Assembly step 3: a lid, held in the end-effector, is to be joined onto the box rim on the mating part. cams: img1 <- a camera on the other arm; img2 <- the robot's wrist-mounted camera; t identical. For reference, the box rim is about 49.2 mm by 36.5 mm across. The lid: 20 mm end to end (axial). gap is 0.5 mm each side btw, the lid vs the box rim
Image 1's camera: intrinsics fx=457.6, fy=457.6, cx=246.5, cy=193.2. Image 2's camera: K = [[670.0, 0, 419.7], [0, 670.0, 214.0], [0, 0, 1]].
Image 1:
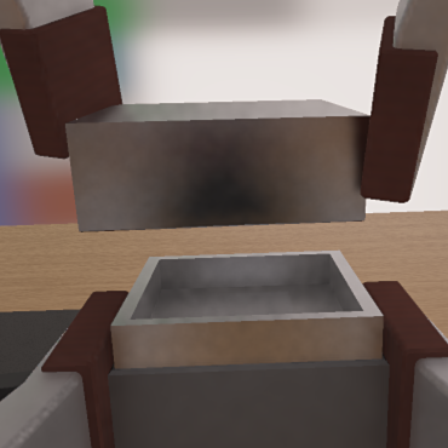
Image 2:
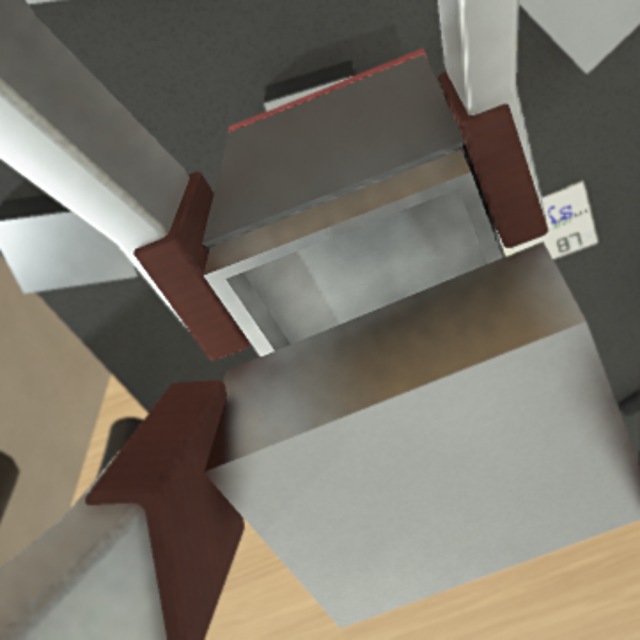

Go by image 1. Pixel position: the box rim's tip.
[245, 281]
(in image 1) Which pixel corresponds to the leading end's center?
[223, 196]
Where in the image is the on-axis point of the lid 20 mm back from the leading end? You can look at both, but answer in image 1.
[220, 110]
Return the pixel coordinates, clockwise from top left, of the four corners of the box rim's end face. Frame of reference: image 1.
[149, 256], [339, 250], [383, 315], [110, 325]
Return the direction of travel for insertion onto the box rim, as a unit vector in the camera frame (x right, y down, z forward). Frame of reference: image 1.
[0.03, 0.98, 0.20]
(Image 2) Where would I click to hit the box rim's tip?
[375, 300]
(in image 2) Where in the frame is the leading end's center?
[430, 395]
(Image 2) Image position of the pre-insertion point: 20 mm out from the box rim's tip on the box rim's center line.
[385, 379]
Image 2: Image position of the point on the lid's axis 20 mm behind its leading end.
[447, 492]
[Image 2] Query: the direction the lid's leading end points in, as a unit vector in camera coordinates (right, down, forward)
[-0.11, -0.47, 0.88]
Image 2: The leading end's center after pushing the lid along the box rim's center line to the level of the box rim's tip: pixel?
[417, 329]
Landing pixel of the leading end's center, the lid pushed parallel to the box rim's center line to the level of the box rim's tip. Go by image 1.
[226, 265]
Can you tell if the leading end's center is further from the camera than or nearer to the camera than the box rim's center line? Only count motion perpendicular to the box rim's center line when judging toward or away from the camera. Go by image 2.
further
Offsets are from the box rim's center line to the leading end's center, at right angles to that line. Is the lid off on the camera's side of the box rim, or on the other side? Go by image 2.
the other side
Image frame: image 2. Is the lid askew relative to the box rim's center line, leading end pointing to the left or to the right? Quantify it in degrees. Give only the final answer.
right, 1.4°
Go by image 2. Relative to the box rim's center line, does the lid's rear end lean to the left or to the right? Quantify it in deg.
left, 1.4°
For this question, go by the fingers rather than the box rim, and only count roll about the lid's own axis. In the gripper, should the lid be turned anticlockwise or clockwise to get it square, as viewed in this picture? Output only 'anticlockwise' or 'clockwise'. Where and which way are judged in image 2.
clockwise
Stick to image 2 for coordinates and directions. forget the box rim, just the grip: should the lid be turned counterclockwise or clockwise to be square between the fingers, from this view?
clockwise
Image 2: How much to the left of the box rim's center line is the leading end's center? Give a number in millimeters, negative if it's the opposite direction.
-6.8
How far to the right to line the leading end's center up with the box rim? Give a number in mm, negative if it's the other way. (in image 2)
-6.8
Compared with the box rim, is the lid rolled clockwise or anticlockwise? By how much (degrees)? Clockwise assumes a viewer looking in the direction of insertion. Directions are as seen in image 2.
anticlockwise, 2.3°
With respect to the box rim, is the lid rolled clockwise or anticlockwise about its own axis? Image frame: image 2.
anticlockwise
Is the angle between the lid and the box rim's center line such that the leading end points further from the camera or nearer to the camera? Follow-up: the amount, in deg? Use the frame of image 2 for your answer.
further, 3.6°
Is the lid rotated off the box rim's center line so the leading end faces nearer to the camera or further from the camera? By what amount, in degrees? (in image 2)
further, 3.6°
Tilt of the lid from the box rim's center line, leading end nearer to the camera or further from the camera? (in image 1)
further
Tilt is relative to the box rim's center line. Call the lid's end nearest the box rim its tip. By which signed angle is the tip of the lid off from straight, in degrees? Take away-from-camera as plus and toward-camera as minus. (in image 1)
+3.9°
